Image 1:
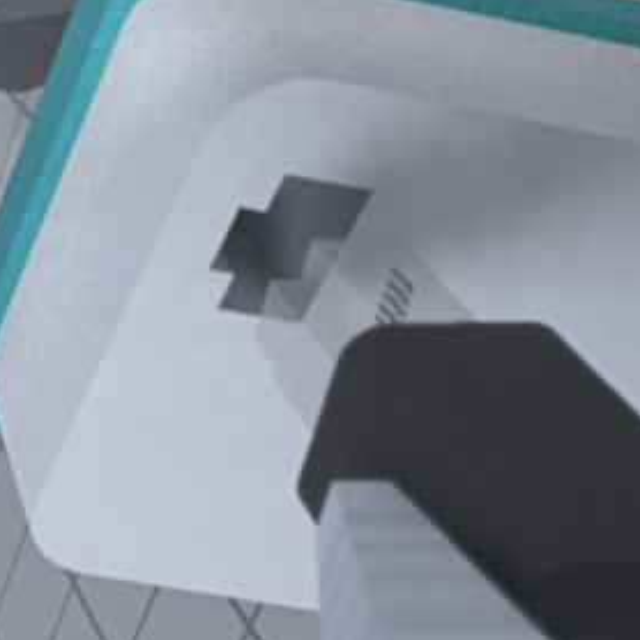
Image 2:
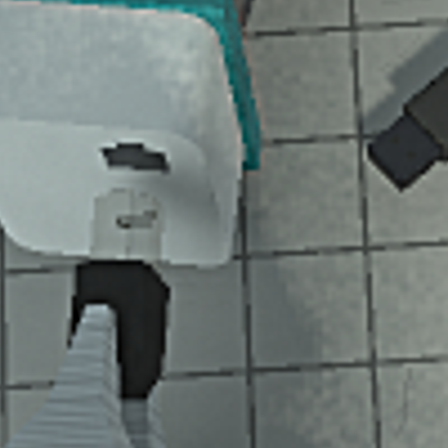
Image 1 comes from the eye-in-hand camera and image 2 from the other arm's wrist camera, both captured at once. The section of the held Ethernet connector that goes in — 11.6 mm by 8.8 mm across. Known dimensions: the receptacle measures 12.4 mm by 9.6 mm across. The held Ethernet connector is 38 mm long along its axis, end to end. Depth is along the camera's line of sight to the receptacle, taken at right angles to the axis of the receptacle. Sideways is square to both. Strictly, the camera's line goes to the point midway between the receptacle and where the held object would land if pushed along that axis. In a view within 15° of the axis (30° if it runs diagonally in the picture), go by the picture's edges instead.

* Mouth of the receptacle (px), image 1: (292, 251)
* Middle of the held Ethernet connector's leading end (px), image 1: (332, 307)
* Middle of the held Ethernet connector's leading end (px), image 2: (130, 201)
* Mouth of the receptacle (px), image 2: (135, 159)
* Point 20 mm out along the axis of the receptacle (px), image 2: (121, 255)
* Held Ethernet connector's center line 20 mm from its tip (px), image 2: (121, 300)
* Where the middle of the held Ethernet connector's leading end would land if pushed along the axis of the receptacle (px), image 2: (136, 160)
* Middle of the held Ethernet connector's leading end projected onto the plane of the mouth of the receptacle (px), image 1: (295, 250)

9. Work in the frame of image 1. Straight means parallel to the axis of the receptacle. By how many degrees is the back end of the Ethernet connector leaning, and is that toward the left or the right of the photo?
3.3°, toward the right.

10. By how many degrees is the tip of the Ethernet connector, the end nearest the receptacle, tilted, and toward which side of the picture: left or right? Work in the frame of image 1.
3.3° to the left

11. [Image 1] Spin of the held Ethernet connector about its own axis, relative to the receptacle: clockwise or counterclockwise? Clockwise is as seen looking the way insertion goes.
Counterclockwise

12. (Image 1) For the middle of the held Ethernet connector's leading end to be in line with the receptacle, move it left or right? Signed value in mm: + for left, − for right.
0

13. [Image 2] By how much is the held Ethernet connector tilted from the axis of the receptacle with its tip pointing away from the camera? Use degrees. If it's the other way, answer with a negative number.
-1.7

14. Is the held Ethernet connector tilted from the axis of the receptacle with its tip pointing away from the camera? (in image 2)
No
